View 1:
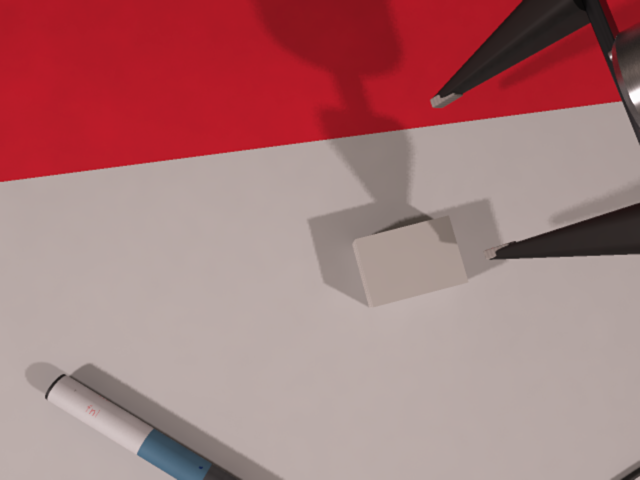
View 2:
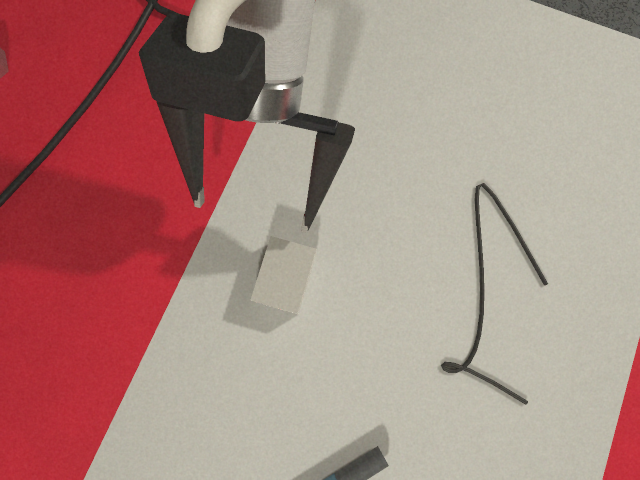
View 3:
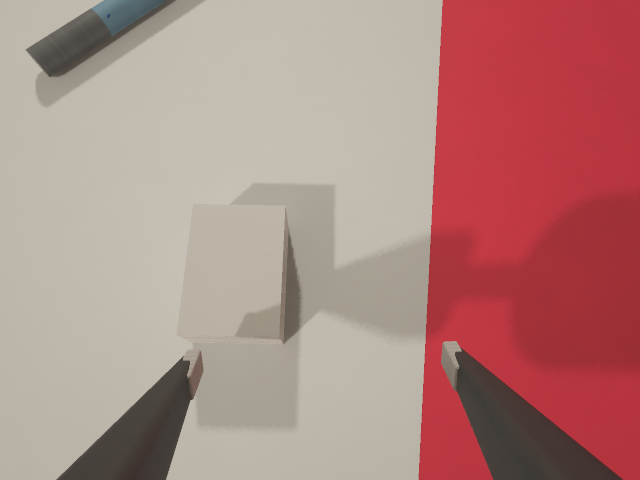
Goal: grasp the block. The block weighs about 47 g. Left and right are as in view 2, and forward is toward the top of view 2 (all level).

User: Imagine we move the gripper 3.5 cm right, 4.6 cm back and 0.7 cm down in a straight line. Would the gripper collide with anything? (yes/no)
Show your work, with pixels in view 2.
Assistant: Path of the gripper's tip: (252, 216) to (295, 274)
Height above the table: 3.8 cm to 3.1 cm
Nothing is in the way.
Answer: no
